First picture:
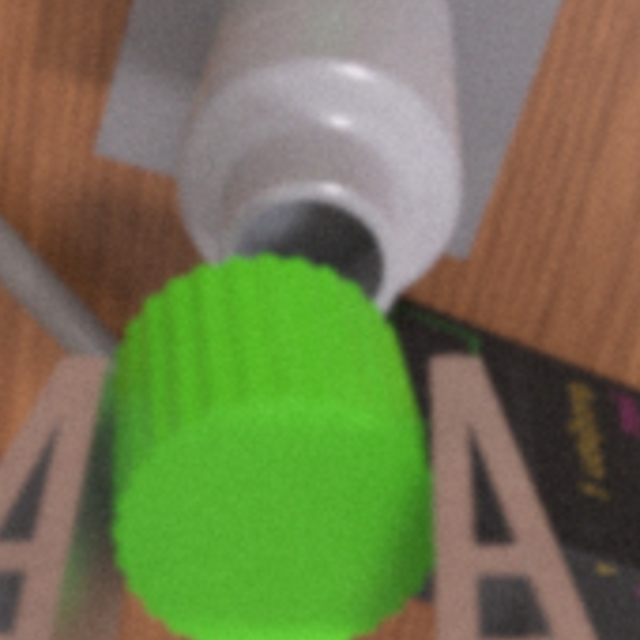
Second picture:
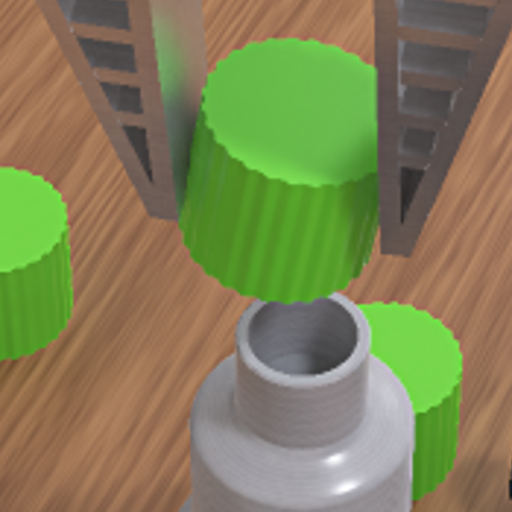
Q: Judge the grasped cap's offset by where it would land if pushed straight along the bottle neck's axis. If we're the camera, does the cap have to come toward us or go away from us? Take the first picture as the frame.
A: toward us
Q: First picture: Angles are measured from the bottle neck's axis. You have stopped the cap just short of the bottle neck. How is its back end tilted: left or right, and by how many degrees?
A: Right, 9°
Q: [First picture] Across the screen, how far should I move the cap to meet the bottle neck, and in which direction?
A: 3 mm to the right
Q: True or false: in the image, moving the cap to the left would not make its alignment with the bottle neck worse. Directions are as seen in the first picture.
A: False
